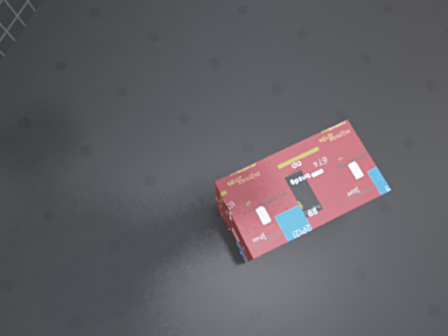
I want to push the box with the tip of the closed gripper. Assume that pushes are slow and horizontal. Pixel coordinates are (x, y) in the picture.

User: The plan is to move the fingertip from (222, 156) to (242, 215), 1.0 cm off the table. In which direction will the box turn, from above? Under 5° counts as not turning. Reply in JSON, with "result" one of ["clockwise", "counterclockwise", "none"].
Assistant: {"result": "counterclockwise"}
